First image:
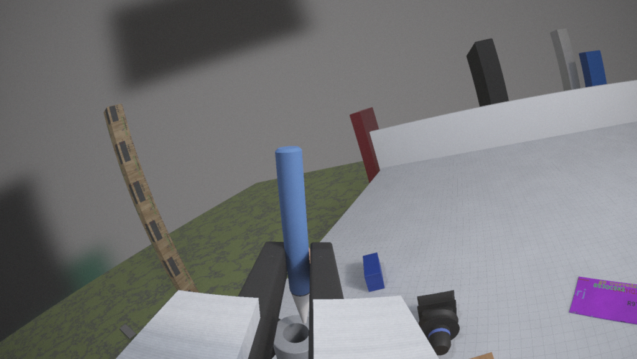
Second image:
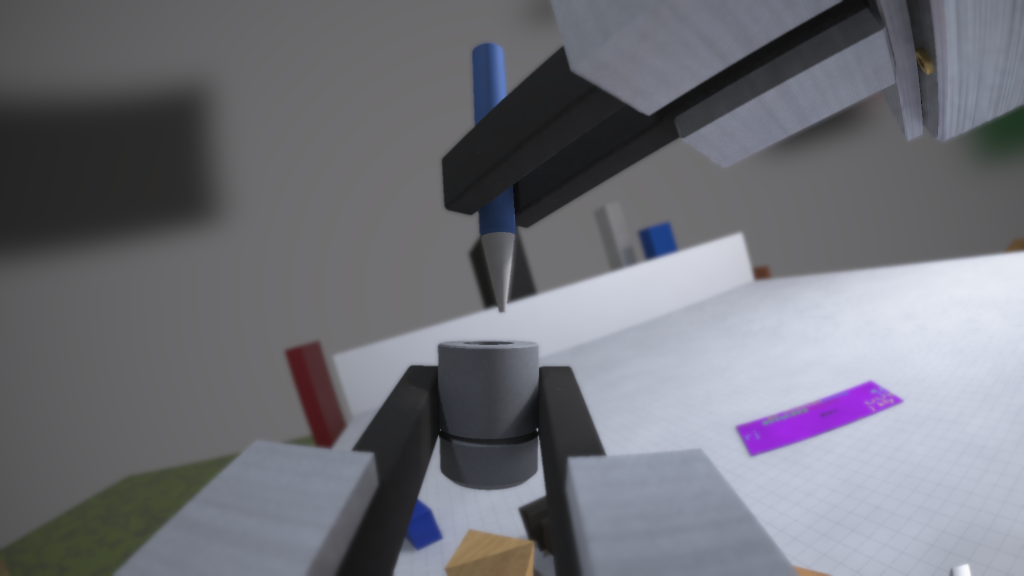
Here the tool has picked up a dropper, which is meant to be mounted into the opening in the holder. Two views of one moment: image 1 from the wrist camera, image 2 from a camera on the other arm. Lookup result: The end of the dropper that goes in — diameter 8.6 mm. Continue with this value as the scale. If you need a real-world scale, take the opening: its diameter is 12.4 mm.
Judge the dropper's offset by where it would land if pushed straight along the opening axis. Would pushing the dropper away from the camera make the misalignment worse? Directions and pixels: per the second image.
Yes
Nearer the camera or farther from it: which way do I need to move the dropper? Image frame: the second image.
Nearer the camera.
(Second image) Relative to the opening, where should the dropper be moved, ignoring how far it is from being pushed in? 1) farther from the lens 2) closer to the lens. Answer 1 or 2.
2
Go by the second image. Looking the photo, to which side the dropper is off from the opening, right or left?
Right
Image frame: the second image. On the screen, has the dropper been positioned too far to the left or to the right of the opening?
It has been positioned too far to the right.
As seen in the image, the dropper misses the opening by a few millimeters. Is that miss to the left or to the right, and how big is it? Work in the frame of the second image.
To the right, 3.4 mm
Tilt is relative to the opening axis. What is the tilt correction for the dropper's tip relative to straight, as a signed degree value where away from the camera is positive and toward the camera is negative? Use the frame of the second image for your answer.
+5°
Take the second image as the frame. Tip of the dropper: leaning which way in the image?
Right
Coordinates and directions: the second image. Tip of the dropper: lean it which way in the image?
Left
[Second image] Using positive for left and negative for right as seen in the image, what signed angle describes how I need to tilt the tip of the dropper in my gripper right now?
4°
